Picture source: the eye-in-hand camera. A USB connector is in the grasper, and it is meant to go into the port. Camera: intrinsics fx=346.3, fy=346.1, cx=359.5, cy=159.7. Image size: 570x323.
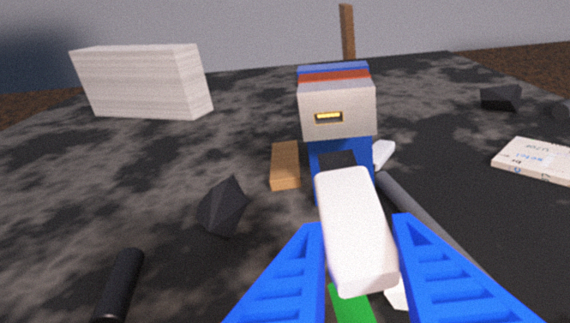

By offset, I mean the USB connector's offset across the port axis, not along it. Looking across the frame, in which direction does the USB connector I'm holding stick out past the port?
To the right.
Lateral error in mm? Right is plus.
1.3 mm
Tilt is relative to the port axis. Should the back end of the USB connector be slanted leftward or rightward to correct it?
It should be slanted leftward.
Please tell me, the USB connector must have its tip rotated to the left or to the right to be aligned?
To the right.
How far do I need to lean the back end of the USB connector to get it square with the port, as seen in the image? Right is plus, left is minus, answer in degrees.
-6°
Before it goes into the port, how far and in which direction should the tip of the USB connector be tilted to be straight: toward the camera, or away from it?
9° away from the camera
